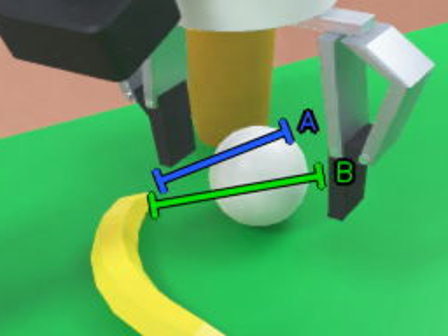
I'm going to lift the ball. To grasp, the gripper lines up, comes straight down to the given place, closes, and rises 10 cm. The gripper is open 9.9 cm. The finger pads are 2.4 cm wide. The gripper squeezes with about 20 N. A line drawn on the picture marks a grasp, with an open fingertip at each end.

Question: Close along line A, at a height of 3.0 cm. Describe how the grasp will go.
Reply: A finger catches its edge, and pushes it aside.
